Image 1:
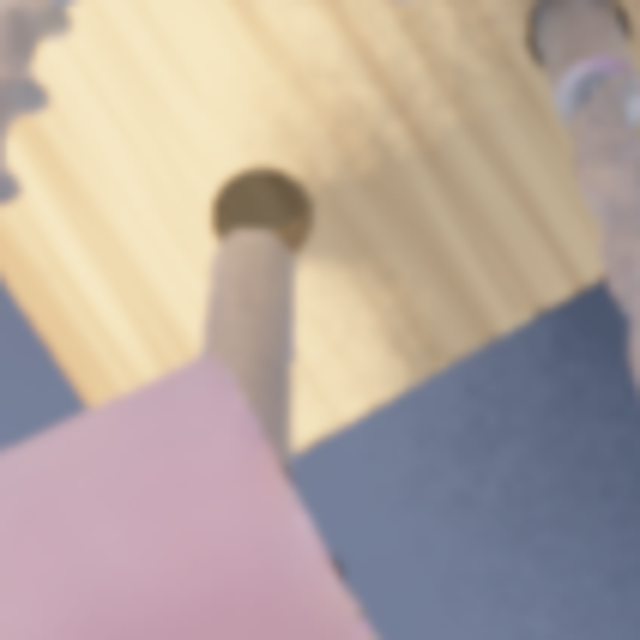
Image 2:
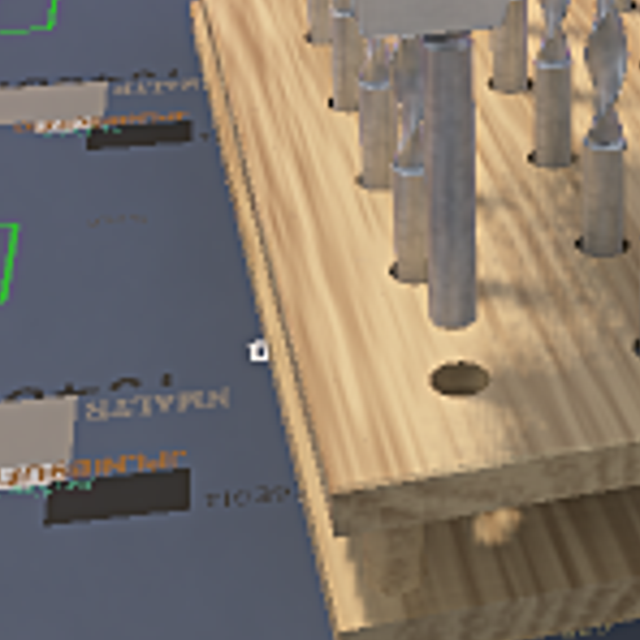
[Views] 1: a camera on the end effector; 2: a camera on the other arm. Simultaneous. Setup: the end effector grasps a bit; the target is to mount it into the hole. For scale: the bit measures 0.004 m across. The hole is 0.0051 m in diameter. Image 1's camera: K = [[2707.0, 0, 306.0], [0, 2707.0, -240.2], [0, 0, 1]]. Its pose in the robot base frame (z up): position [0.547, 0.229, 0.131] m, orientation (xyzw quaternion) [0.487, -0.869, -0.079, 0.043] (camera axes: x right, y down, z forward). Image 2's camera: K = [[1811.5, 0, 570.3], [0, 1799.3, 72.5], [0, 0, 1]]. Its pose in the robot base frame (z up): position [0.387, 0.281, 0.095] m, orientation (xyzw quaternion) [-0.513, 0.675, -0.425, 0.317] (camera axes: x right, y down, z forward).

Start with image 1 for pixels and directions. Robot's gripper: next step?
It's lined up and straight, so guide it straight in.
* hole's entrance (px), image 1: [262, 216]
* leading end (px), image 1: [252, 266]
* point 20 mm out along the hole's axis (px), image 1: [253, 383]
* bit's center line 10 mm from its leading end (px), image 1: [247, 350]
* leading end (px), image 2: [453, 319]
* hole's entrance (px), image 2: [459, 379]
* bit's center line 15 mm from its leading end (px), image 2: [449, 159]
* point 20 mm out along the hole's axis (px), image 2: [455, 170]
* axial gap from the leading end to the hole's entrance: 6.1 mm
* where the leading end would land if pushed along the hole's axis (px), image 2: [454, 380]
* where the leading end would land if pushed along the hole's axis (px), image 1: [254, 221]
